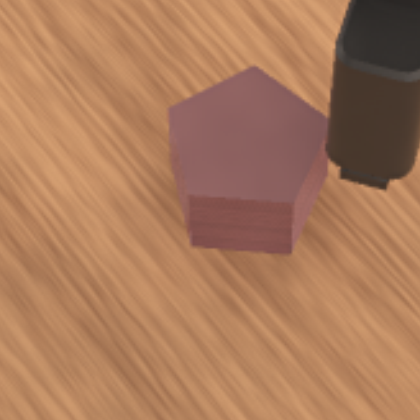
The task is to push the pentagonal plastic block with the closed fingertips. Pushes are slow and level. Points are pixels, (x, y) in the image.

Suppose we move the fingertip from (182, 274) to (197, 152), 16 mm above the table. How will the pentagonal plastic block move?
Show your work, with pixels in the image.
In the image, it goes mostly up.
The center of mass is at (247, 165).
The push's line passes left of the center of mass.
Pushing up, left of the center of mass, turns it clockwise.
Answer: It slides, and turns clockwise by about 50° (seen from above).
